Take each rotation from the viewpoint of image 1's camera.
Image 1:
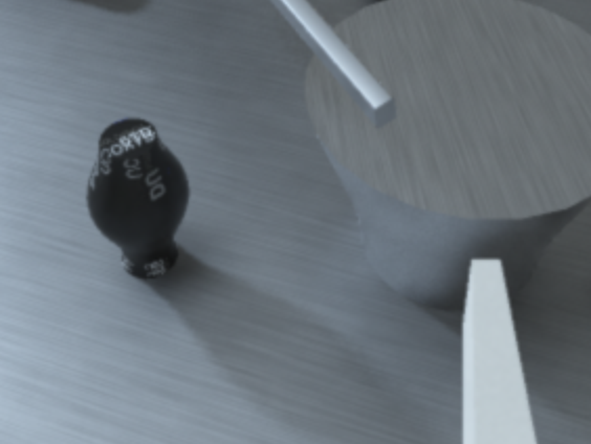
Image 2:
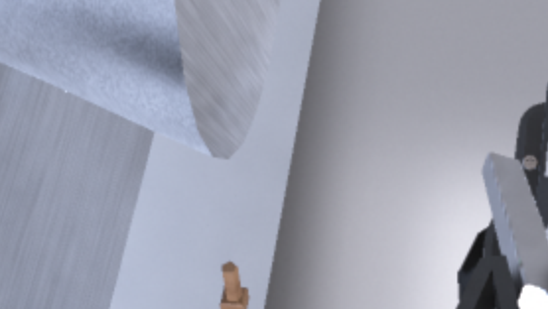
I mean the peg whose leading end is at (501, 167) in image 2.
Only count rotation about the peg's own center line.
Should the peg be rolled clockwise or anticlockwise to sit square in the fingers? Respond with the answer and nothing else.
Clockwise
